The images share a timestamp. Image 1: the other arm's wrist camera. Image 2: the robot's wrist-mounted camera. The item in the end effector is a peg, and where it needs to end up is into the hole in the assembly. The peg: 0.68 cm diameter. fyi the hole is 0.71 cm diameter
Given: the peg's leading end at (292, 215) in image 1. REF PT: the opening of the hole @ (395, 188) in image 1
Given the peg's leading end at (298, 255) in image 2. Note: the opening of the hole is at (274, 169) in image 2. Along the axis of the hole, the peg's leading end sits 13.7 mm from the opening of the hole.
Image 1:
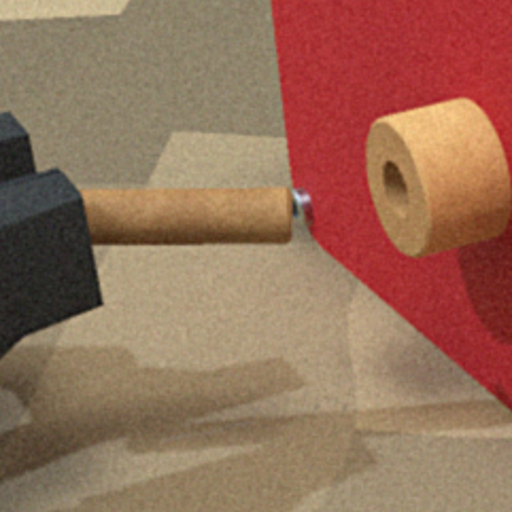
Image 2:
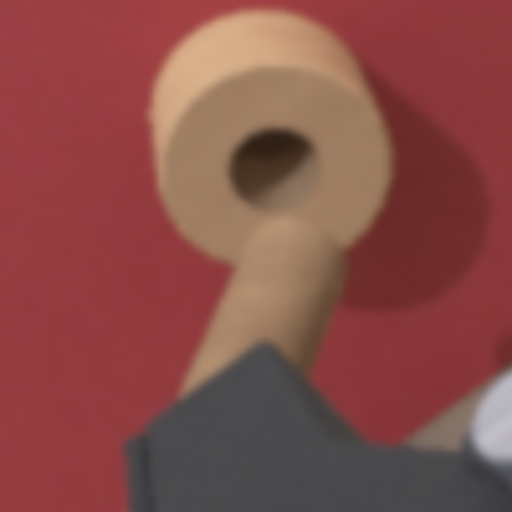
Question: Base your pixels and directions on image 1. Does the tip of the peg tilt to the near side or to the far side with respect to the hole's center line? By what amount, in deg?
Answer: 19 degrees to the near side

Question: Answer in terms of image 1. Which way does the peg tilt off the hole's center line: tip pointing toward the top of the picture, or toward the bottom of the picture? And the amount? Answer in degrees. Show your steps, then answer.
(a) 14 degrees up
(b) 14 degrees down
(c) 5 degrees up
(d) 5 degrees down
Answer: Tip at (292, 215)
20 mm back along its center line: (125, 217)
If it were straight, that would be at (134, 256)
The difference has a component of 40.8 px toward the top of the picture
At about 8.43 px/mm, that's 40.8 / 8.43 = 4.8 mm
Its rear end leans asin(4.8 / 20) = 14° that way, so its tip points toward the bottom of the picture
So: b
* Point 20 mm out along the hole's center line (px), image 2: (310, 301)
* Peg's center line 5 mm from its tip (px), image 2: (280, 301)
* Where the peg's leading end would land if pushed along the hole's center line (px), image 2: (275, 169)
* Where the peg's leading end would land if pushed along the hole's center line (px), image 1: (395, 188)
